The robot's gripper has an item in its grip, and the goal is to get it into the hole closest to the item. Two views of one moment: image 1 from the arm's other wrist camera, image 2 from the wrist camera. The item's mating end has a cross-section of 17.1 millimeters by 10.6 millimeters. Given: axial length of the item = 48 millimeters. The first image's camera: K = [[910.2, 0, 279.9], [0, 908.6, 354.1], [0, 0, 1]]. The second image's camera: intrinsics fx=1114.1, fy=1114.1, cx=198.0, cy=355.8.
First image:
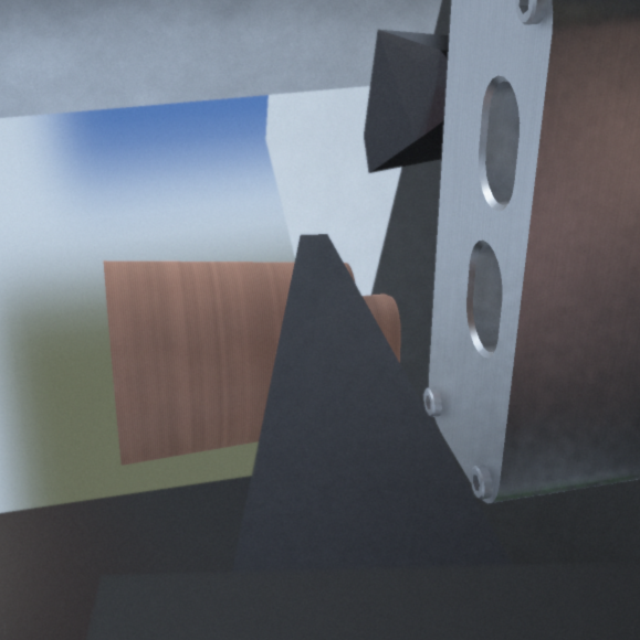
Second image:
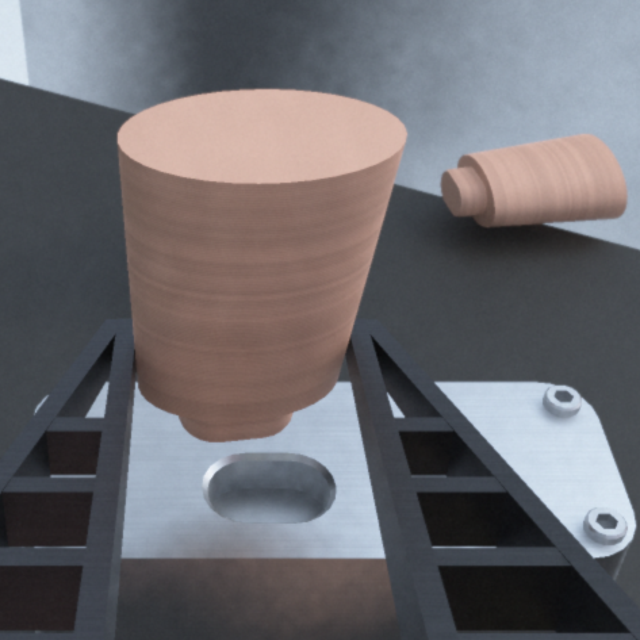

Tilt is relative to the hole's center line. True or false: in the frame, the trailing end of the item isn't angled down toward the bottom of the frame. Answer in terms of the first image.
True

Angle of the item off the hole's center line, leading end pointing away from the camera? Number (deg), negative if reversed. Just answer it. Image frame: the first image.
1

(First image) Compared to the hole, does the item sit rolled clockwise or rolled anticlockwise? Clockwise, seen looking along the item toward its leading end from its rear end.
Anticlockwise

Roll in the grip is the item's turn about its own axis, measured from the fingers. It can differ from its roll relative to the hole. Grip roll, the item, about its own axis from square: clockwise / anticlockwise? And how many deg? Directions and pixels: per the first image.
Anticlockwise, 11°

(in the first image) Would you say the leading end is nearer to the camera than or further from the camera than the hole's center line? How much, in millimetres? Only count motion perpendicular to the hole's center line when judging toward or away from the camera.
Further, 2 mm

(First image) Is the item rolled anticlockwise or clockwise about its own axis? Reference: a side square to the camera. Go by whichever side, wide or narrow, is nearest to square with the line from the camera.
Clockwise
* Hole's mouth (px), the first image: (483, 299)
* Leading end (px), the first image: (391, 342)
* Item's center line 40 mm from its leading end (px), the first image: (160, 361)
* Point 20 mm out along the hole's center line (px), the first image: (372, 313)
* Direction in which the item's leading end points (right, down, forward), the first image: [0.98, -0.08, 0.17]
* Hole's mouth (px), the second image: (269, 487)
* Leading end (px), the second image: (235, 415)
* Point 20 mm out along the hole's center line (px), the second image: (274, 396)
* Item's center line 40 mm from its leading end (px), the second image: (258, 188)
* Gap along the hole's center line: 17 mm
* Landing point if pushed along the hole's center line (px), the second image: (232, 489)
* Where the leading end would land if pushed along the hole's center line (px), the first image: (482, 330)
